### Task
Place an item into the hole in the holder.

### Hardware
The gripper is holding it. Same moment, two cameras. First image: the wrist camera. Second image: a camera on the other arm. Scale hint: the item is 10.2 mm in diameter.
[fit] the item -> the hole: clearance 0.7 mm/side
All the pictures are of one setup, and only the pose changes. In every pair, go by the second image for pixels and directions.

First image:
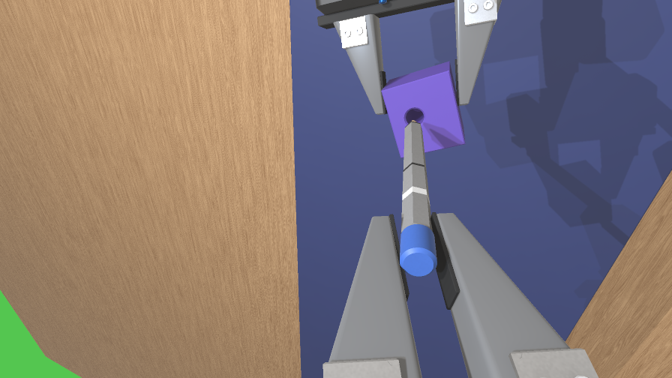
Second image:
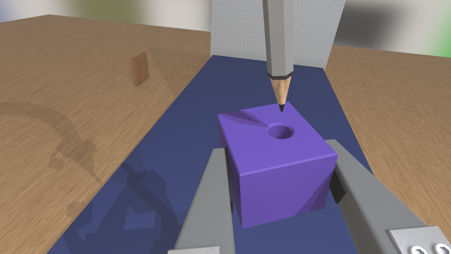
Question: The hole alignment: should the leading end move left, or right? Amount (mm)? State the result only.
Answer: Left, 0.2 mm

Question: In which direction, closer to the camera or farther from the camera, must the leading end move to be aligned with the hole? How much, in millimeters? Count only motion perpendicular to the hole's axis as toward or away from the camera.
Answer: Farther, 1.7 mm
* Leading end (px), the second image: (281, 111)

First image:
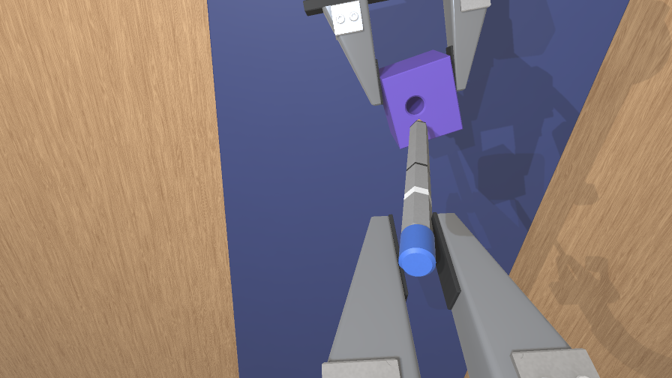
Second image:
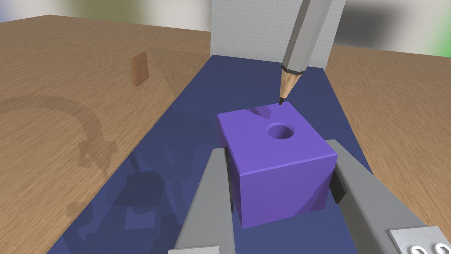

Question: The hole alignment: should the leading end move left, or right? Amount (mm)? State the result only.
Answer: Right, 0.8 mm

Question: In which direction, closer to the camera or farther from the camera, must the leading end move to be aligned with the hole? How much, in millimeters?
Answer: Closer, 5.7 mm
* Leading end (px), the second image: (280, 104)

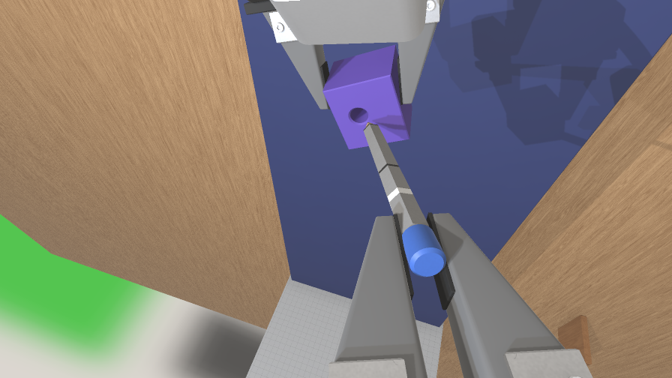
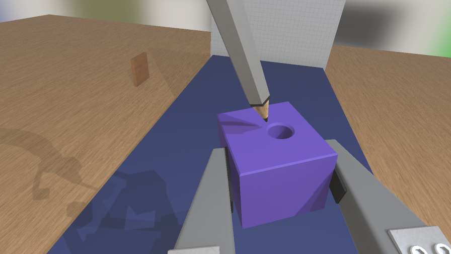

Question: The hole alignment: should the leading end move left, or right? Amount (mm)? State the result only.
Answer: Right, 6.6 mm

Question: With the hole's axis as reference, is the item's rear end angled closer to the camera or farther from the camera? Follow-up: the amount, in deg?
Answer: Closer, 22°

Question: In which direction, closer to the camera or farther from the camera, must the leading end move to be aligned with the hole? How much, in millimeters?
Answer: Closer, 0.1 mm
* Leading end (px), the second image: (266, 121)

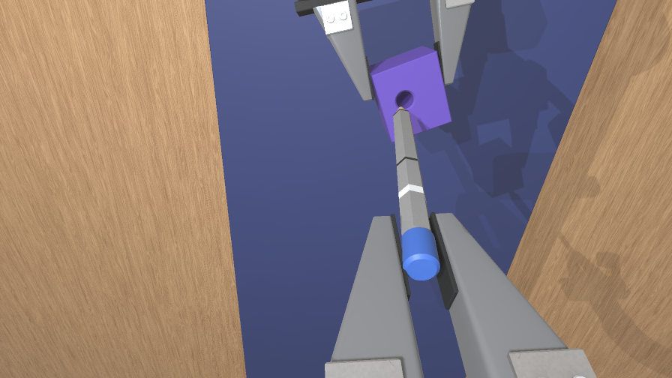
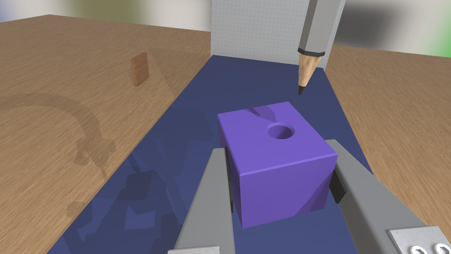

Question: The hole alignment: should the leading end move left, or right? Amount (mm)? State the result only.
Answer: Left, 7.1 mm

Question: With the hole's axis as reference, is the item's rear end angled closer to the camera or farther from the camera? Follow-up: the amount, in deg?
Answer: Farther, 6°
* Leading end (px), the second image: (299, 94)

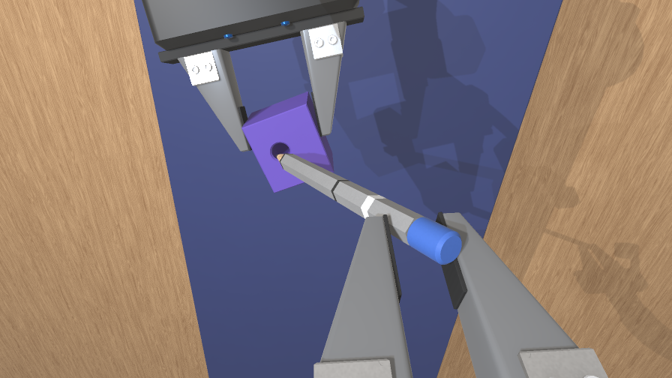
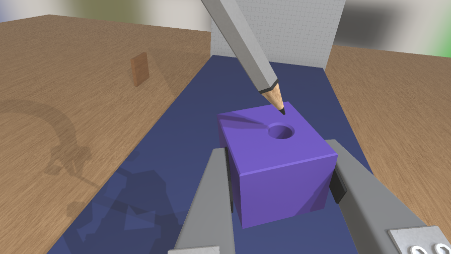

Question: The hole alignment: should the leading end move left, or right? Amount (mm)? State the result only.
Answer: Left, 1.4 mm

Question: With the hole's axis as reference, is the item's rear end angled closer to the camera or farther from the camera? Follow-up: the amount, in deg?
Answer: Closer, 12°

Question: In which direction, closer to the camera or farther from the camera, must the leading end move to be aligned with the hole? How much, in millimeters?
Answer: Farther, 1.8 mm
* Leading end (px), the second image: (284, 114)
